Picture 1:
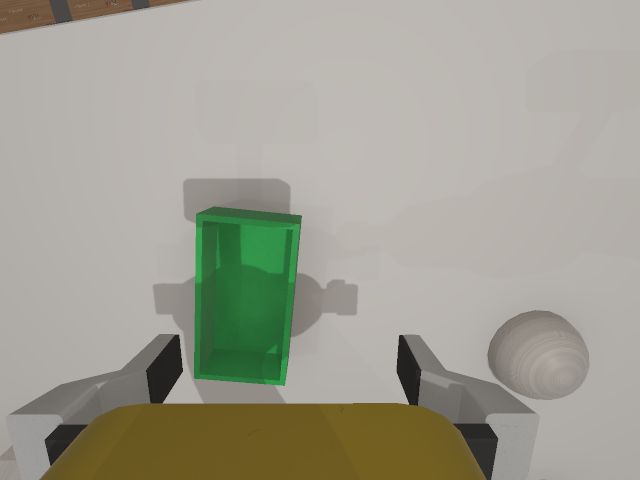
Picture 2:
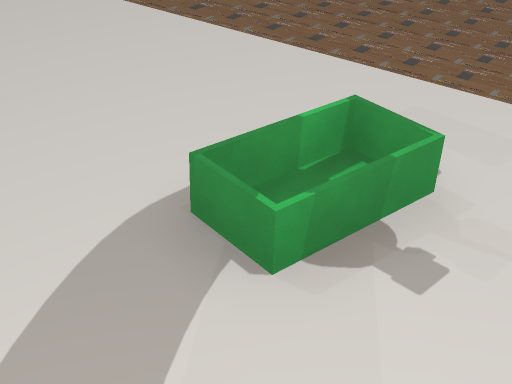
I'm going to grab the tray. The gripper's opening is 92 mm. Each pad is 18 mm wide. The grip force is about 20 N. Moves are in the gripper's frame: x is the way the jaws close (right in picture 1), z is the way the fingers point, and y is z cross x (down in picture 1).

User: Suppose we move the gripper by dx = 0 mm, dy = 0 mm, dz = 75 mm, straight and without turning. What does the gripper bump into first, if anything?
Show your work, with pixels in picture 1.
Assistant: Path of the gripper's tip: (290, 353) to (298, 286)
Height above the table: 113 mm to 38 mm
Nothing is in the way.
Answer: Nothing

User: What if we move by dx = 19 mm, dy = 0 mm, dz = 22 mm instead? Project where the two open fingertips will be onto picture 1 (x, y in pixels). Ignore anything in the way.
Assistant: (239, 326) and (423, 327)

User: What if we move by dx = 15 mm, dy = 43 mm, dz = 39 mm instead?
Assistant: (242, 380) and (400, 380)
